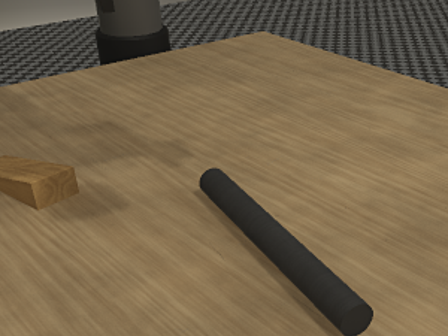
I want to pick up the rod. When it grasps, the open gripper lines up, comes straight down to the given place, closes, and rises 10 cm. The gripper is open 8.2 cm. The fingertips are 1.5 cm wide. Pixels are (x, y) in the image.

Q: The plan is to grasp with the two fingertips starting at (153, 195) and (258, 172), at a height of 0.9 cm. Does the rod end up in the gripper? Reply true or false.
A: true
